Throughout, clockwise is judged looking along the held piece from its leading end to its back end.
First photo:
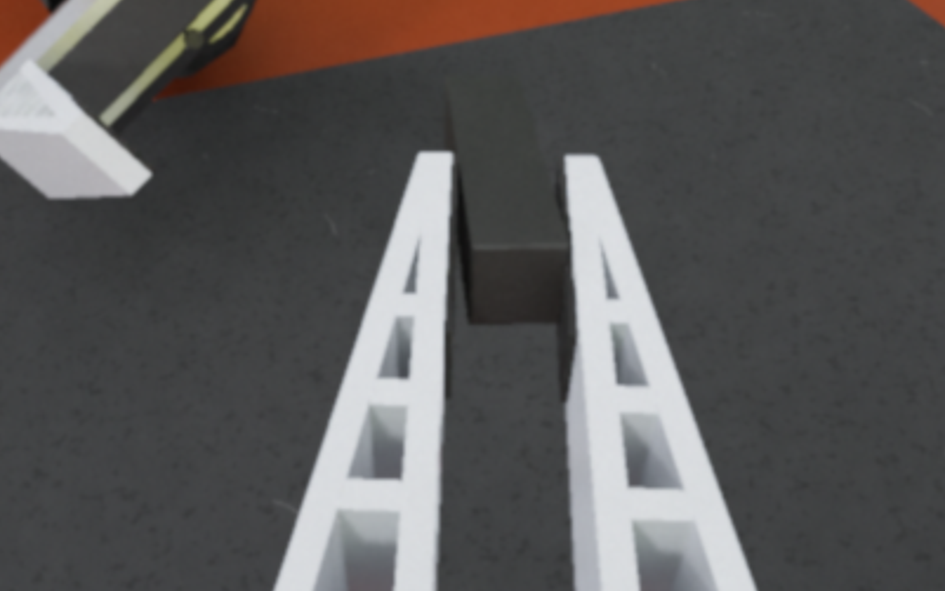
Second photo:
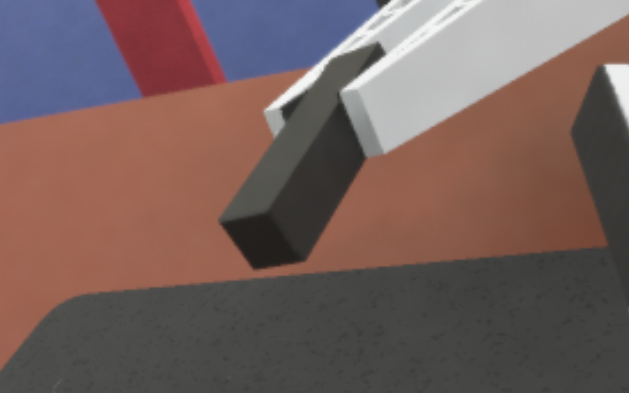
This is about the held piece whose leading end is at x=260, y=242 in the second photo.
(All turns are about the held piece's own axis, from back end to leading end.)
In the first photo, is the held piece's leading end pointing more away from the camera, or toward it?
Away

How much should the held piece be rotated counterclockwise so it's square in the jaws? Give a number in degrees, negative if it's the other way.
0
